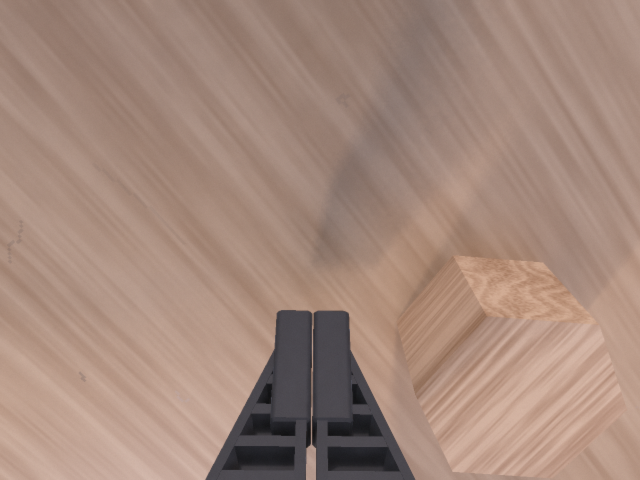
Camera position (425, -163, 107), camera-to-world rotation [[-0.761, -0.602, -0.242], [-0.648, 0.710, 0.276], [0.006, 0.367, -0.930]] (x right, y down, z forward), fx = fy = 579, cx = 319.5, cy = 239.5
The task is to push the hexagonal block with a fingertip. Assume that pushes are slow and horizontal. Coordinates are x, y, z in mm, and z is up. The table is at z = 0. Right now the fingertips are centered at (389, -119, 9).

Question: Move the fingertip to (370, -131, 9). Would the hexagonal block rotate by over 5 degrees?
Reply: No.

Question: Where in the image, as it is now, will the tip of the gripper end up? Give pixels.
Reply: (425, 341)

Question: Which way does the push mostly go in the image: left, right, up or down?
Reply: right

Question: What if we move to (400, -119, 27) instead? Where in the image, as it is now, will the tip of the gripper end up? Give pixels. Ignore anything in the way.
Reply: (257, 342)
